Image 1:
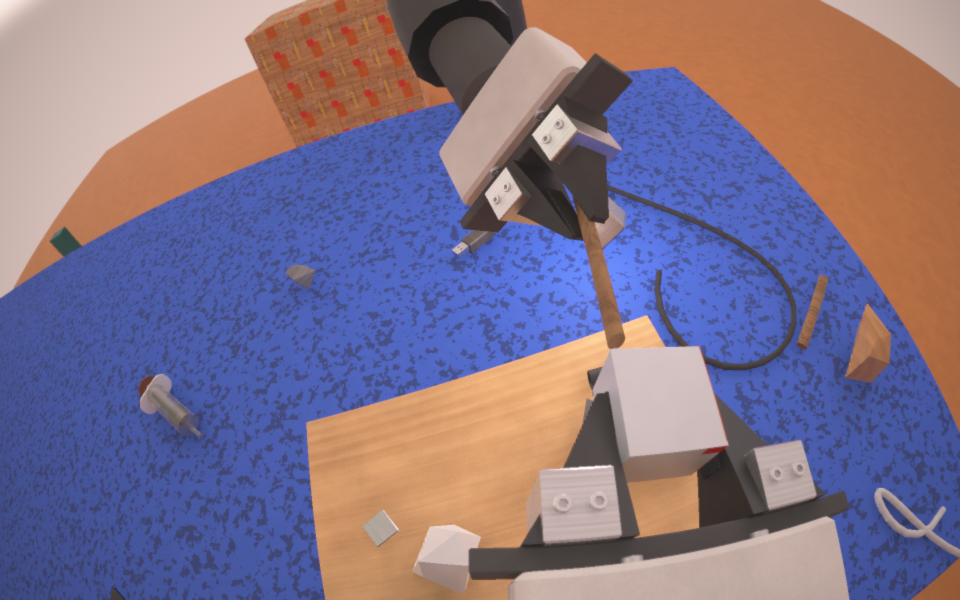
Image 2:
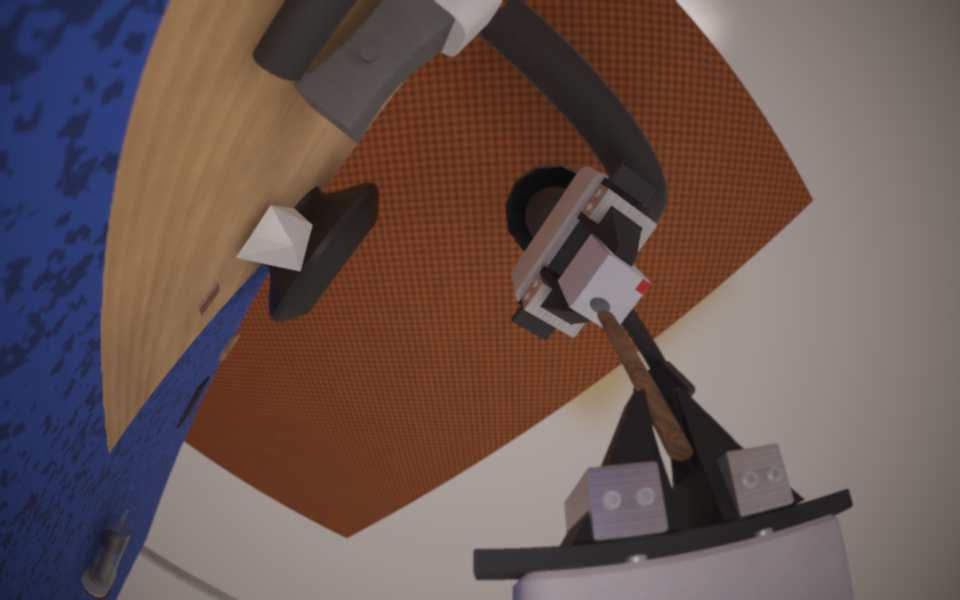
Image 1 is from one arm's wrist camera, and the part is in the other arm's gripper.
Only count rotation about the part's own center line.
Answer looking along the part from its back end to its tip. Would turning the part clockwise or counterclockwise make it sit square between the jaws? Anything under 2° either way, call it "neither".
counterclockwise

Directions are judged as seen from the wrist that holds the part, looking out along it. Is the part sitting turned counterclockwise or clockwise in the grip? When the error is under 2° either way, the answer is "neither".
clockwise
